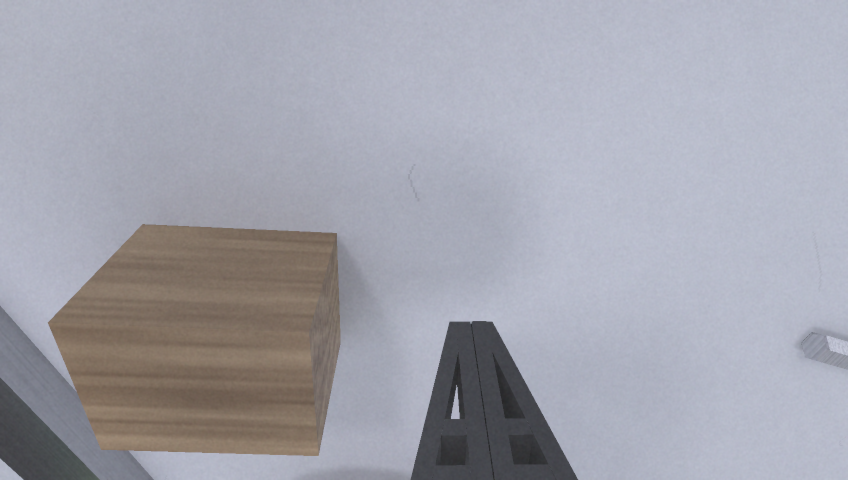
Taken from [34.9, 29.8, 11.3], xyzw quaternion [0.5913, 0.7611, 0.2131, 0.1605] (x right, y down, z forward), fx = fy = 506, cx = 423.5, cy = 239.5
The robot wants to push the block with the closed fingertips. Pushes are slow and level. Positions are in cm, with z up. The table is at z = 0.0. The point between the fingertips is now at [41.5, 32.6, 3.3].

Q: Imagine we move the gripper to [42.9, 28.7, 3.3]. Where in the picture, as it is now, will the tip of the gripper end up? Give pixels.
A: [274, 350]

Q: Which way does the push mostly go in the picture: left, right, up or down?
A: left

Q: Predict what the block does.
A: It slides, and turns counterclockwise by about 5° (seen from above).
